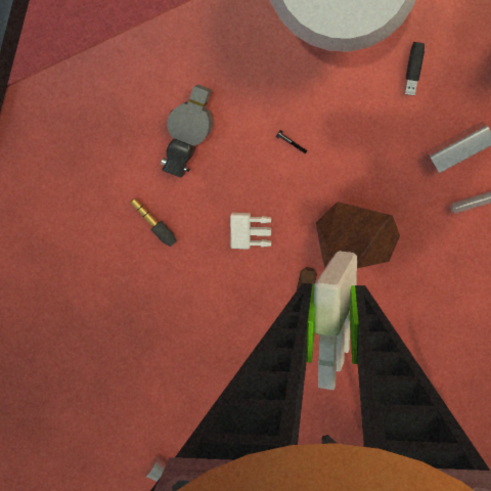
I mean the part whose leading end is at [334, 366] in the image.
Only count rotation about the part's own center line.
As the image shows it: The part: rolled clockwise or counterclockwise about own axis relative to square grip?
clockwise
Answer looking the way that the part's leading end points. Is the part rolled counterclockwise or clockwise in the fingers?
clockwise
